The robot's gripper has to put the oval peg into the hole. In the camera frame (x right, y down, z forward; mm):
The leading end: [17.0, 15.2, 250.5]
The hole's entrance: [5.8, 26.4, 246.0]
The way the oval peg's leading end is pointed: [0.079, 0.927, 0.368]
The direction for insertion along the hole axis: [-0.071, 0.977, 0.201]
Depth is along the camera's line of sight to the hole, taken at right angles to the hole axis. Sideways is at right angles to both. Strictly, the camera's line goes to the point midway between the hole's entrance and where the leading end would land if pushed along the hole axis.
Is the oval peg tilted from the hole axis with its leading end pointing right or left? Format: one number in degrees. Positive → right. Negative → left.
7.8

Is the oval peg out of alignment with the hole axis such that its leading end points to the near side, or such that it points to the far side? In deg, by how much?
Far side, 10.6°

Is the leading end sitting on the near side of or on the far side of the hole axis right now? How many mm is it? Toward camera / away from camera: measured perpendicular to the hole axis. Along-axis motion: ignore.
Far side, 7.3 mm

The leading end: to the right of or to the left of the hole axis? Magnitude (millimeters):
Right, 10.0 mm
